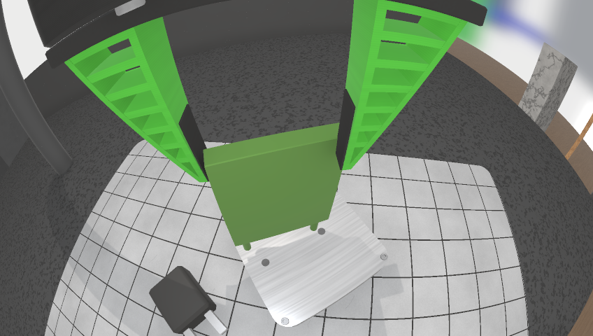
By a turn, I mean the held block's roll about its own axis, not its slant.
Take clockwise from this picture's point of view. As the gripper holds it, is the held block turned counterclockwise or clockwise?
counterclockwise
